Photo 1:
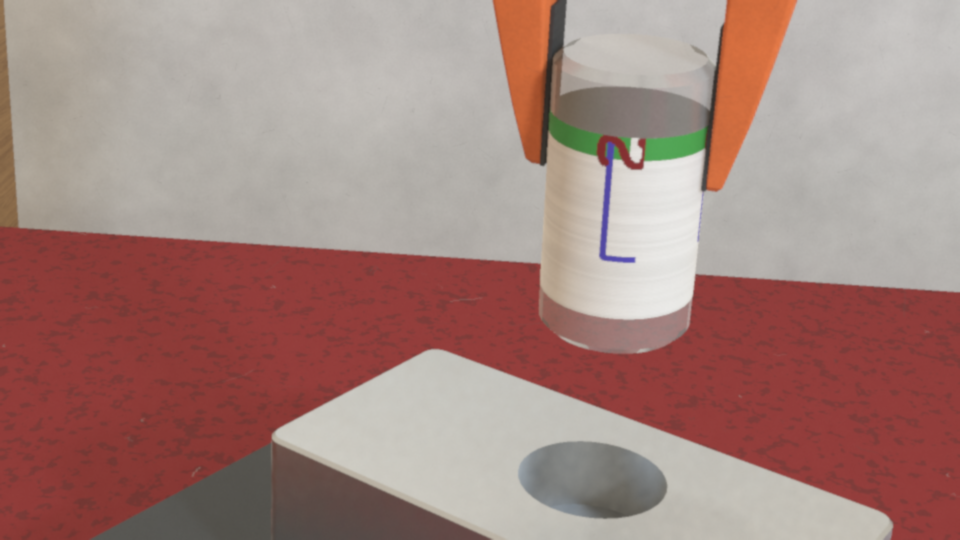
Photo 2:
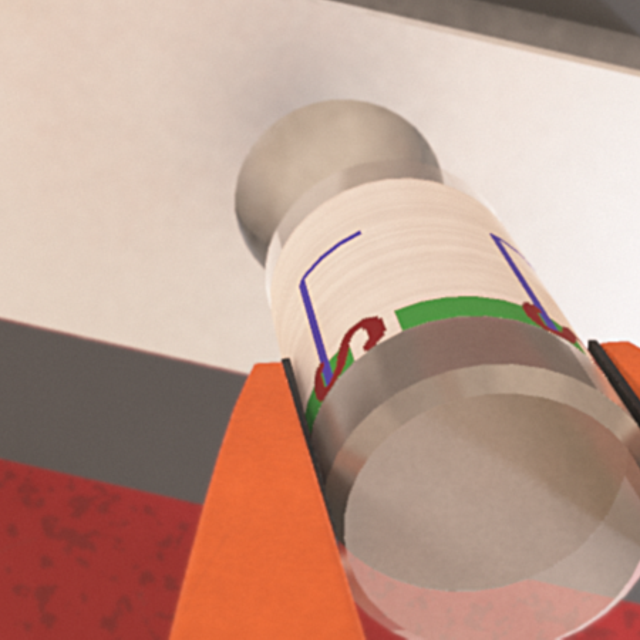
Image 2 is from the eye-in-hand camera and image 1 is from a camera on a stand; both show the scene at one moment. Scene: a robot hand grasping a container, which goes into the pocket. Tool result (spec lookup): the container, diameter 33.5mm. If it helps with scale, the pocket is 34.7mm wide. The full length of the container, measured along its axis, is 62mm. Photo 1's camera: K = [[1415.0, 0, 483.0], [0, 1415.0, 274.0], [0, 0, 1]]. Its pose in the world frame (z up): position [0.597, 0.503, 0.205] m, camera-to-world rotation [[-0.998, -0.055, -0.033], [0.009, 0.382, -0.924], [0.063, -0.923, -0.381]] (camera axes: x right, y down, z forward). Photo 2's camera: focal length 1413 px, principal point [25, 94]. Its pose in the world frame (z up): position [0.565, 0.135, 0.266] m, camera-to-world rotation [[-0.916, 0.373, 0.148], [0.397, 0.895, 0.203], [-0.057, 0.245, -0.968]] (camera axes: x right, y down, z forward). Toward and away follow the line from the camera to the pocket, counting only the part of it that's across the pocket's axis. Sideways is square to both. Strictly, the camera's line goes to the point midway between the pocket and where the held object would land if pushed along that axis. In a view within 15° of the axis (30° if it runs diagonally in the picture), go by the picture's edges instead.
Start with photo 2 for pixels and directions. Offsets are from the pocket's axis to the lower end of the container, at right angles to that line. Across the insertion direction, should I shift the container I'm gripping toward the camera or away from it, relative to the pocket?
I should shift it away from the camera.
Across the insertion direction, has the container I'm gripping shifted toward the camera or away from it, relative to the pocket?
It has shifted toward the camera.
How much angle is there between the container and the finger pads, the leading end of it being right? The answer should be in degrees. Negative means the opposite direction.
+1
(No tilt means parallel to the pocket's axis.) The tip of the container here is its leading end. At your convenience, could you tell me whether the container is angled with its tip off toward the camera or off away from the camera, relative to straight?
Toward
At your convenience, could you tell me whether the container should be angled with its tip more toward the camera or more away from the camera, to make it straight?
Away
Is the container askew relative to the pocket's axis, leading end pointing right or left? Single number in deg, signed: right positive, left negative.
+2
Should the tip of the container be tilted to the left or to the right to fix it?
The tip should be tilted to the left.
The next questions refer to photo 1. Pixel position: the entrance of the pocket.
[592, 478]
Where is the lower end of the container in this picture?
[613, 322]
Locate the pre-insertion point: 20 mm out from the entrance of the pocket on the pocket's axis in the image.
[600, 401]
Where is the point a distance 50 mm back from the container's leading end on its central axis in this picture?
[631, 107]
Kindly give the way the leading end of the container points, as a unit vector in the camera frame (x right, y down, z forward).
[-0.04, 0.90, 0.43]
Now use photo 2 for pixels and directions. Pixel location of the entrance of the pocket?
[339, 199]
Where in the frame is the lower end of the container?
[384, 267]
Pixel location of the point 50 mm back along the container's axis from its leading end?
[468, 462]
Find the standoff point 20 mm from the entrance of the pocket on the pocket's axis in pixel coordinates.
[359, 241]
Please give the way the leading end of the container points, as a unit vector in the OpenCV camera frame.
[0.06, -0.30, 0.95]
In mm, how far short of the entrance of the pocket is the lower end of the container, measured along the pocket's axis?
38.5 mm
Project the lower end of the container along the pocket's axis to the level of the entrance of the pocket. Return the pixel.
[340, 183]
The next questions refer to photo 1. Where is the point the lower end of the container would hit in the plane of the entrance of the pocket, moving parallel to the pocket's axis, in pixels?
[597, 472]
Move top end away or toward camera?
away
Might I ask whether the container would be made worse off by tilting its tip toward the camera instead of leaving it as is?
No
